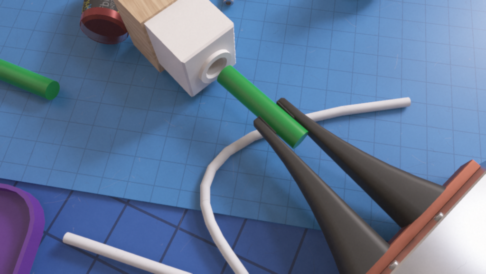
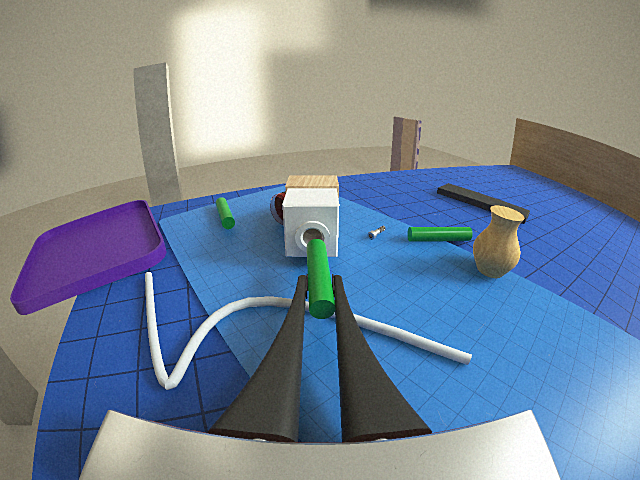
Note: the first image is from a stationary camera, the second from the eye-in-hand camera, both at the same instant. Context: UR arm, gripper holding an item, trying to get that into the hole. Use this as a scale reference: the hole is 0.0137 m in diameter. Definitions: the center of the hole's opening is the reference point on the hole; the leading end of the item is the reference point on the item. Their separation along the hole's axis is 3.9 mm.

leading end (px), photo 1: (224, 73)
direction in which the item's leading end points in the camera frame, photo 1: [-0.71, -0.65, 0.27]
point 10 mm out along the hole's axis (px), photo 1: (227, 78)
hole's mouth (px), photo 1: (216, 68)
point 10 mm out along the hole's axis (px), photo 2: (312, 245)
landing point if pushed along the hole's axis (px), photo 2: (316, 244)
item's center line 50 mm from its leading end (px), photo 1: (283, 125)
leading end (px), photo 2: (316, 247)

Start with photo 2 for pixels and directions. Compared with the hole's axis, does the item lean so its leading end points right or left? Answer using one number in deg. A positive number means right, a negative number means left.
-3

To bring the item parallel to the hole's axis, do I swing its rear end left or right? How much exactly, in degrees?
left, 3°
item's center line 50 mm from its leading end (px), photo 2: (320, 293)
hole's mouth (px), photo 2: (312, 238)
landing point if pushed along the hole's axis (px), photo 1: (220, 69)

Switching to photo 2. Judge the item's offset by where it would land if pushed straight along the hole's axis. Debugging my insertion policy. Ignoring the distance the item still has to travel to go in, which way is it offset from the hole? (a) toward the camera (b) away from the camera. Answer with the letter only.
b

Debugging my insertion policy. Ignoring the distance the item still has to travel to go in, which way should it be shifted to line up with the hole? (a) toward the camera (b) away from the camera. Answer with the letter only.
a

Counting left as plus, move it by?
2.8 mm

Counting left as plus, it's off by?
-2.8 mm
